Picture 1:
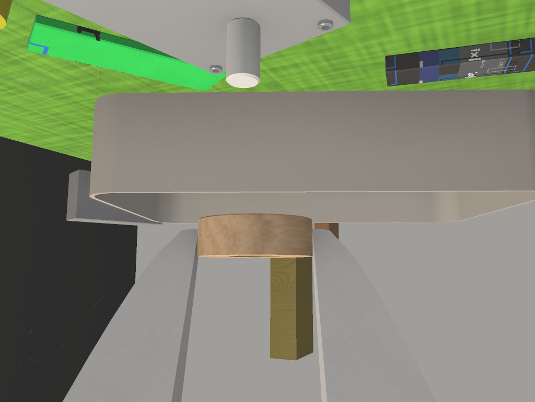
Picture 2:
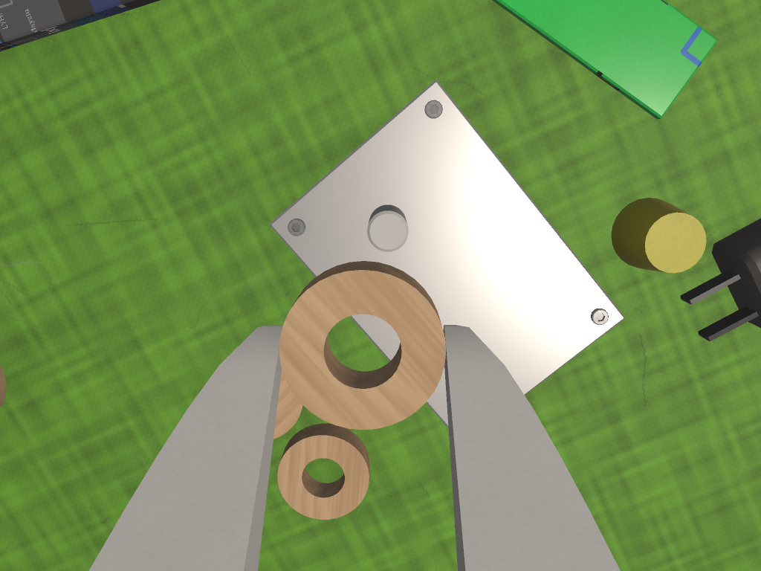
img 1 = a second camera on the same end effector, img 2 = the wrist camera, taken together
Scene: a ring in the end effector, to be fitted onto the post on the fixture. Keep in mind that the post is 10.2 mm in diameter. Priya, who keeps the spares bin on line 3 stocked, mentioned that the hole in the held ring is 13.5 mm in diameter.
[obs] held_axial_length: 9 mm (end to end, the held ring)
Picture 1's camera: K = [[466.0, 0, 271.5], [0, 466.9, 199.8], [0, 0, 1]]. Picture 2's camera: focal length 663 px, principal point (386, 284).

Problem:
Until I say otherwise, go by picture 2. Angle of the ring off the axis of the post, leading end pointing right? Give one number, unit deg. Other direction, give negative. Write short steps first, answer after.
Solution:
Leading end at (364, 336)
10 mm back along its center line: (362, 353)
If it were straight, that would be at (362, 353)
The difference has a component of 0.0 px left
At about 5.81 px/mm, that's 0.0 / 5.81 = 0.0 mm
Its tail end leans asin(0.0 / 10) = 0° that way
=> 0

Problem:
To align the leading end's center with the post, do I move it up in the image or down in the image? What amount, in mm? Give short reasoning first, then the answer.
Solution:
Leading end at (364, 336), post at (387, 231)
Gap along the axis ≈ 42.8 mm
Pushed straight on, it lands at (370, 288)
Its miss has a component of 57.0 px down in the image
Scale that way ≈ 3.98 px/mm
Offset = 57.0 / 3.98 = 14.3 mm
=> up, 14.3 mm
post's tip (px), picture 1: (243, 82)
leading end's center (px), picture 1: (255, 219)
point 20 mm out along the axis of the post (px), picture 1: (242, 147)
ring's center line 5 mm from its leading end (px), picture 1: (255, 239)
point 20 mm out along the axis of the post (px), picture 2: (387, 243)
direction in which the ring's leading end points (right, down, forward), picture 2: [0.00, -0.20, 0.98]
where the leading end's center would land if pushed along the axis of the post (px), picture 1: (256, 61)
